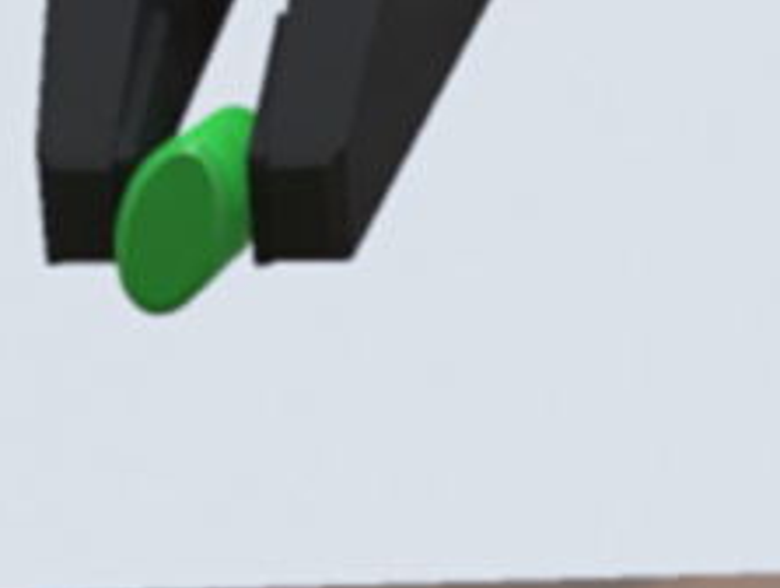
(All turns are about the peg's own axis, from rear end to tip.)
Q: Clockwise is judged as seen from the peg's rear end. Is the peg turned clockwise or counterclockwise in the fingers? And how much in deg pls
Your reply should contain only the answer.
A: Counterclockwise, 16°
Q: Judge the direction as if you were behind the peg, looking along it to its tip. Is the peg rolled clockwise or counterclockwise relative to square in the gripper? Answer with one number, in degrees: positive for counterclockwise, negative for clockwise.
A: +16
